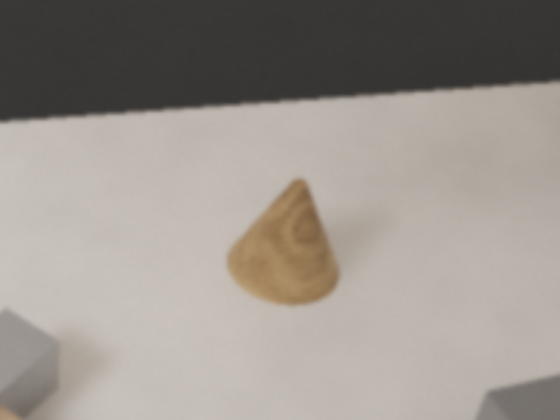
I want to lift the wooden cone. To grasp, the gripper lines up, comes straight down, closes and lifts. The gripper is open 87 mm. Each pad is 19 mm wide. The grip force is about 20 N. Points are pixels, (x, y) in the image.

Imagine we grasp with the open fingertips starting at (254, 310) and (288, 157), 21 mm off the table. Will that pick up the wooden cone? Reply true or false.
true
